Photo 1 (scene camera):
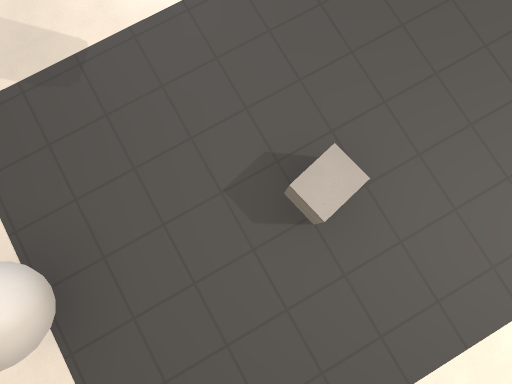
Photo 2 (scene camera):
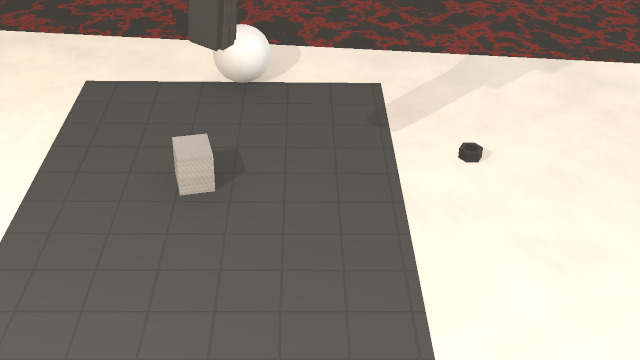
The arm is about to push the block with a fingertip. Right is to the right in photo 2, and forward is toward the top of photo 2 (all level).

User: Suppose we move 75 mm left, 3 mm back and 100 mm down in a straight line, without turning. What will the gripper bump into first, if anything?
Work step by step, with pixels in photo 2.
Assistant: Path of the gripper's tip: (212, 41) to (103, 188)
Height above the table: 129 mm to 29 mm
Nothing is in the way.
Answer: Nothing
